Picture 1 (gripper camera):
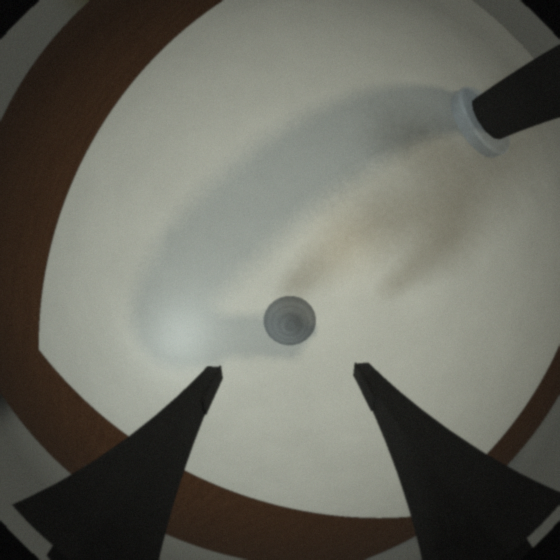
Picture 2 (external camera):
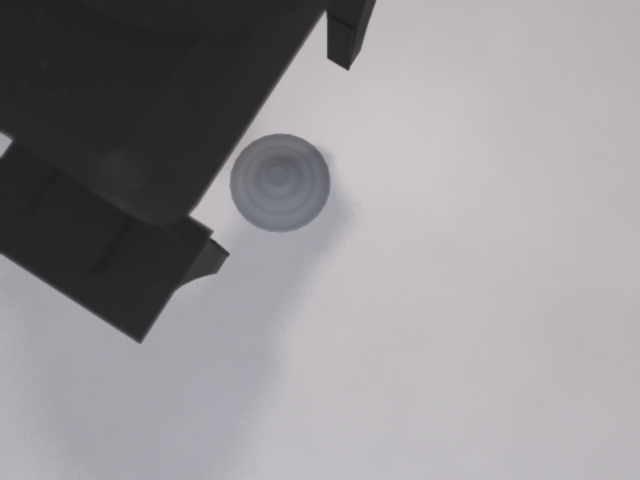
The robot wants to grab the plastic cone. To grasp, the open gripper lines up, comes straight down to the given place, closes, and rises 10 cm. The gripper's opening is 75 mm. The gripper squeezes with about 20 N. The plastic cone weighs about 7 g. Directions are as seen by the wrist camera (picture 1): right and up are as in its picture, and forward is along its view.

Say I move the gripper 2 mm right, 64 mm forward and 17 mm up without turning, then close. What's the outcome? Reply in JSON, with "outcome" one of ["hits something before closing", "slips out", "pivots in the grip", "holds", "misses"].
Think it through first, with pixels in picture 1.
Open fingertips: (242, 323) and (333, 321)
Their height above the table: 6 mm
Way in: clear.
The fingers overlap it by 6 mm from their tips.
They meet a corner or a slope.
That's too steep for friction to hold.
Answer: {"outcome": "slips out"}

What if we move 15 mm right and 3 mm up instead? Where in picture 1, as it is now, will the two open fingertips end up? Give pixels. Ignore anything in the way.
(247, 368) and (377, 361)

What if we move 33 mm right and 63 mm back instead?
(280, 449) and (473, 410)
